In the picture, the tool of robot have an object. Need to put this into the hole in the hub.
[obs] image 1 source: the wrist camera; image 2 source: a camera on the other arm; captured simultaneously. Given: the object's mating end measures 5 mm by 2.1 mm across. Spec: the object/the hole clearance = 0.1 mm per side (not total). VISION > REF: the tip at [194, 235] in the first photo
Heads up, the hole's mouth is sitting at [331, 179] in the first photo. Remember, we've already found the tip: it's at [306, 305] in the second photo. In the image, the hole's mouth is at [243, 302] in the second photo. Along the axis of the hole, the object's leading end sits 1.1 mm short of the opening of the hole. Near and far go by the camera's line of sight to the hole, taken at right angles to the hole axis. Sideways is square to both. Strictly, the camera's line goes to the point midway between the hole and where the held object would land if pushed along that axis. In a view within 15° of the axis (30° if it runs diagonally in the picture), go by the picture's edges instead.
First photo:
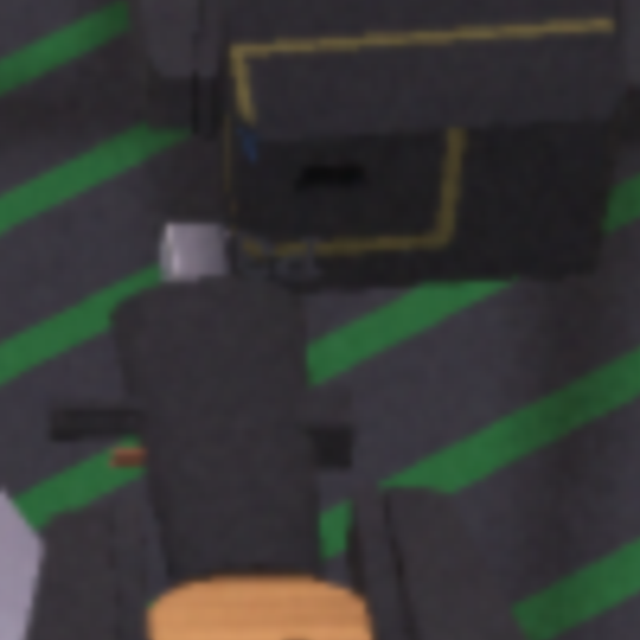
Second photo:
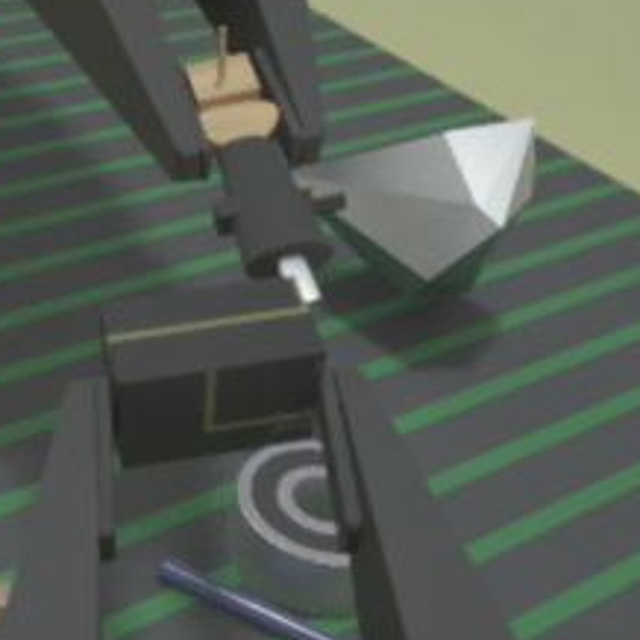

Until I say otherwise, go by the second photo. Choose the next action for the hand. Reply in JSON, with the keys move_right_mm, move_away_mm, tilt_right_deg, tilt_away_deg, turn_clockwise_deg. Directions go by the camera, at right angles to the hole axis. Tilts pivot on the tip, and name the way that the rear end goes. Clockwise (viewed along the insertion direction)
{"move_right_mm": -7.7, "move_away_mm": -6.2, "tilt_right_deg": 0, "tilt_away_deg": 3, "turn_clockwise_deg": -3}

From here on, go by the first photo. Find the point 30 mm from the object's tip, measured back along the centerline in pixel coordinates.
[241, 538]

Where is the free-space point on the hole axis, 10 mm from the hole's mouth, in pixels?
[349, 276]

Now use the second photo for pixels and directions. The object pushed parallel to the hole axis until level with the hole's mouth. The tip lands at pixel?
[308, 310]

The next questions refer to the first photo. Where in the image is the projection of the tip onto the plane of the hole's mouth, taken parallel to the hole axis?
[193, 225]
